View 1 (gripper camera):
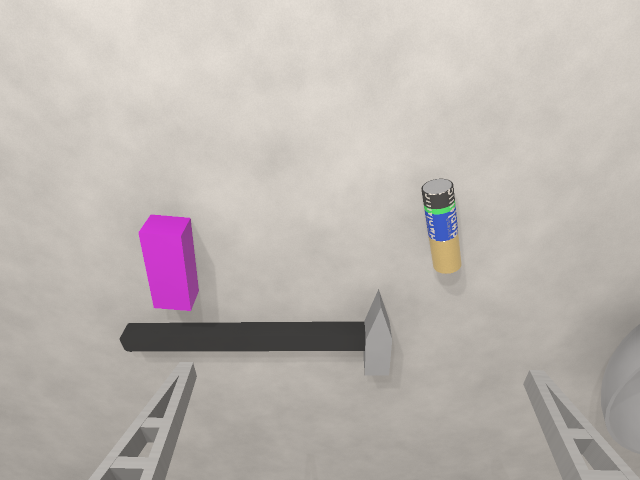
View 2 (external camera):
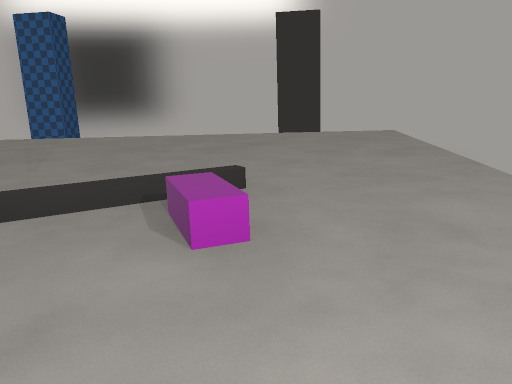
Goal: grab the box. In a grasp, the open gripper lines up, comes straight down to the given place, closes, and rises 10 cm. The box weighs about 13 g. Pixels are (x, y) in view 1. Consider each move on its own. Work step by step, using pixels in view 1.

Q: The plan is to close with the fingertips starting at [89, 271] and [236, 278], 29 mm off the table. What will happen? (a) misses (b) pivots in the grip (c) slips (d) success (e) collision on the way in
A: Way in: clear.
Between the pads: nothing. They close 5 mm short of it.
Answer: a

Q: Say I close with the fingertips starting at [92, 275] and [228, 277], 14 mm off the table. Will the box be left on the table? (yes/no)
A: Way in: clear.
The fingers overlap it by 11 mm from their tips.
Width at the pads: 31 mm
Once gripped, the pads press on it about 10° from head-on.
Weight: about 13 g
Center of mass: [171, 264], 11 mm horizontally from the middle of where it's gripped
The pads can hold that.
Answer: no

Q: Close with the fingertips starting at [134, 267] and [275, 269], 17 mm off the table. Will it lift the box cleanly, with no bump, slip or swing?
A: Way in: clear.
The fingers overlap it by 7 mm from their tips.
Width at the pads: 29 mm
Once gripped, the pads press on it head-on.
Weight: about 13 g
Center of mass: [171, 264], 1 mm horizontally from the middle of where it's gripped
The pads can hold that.
Answer: Yes.

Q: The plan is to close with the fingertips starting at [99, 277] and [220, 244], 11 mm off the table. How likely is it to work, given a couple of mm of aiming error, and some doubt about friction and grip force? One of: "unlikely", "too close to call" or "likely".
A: Way in: clear.
The fingers overlap it by 13 mm from their tips.
Width at the pads: 33 mm
Once gripped, the pads press on it about 15° from head-on.
Weight: about 13 g
Center of mass: [171, 264], 6 mm horizontally from the middle of where it's gripped
The pads can hold that.
Answer: likely

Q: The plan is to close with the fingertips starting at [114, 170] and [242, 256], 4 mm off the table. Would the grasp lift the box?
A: Way in: clear.
The fingers overlap it by 20 mm from their tips.
They meet a corner or a slope.
That's too steep for friction to hold.
Answer: No

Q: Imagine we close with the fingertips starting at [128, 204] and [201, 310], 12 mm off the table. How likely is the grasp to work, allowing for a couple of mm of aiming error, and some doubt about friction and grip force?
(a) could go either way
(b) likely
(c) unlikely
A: Way in: clear.
The fingers overlap it by 13 mm from their tips.
Width at the pads: 79 mm
Once gripped, the pads press on it head-on.
Weight: about 13 g
Center of mass: [171, 264], 3 mm horizontally from the middle of where it's gripped
The pads can hold that.
Answer: b

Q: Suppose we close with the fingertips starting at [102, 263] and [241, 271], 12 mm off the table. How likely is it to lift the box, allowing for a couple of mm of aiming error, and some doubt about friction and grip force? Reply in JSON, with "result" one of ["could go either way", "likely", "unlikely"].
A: Way in: clear.
The fingers overlap it by 12 mm from their tips.
Width at the pads: 29 mm
Once gripped, the pads press on it head-on.
Weight: about 13 g
Center of mass: [171, 264], 3 mm horizontally from the middle of where it's gripped
The pads can hold that.
Answer: {"result": "likely"}

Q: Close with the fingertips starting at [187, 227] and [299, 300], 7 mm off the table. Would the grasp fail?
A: Way in: a finger hits the box at [181, 239].
Answer: Yes
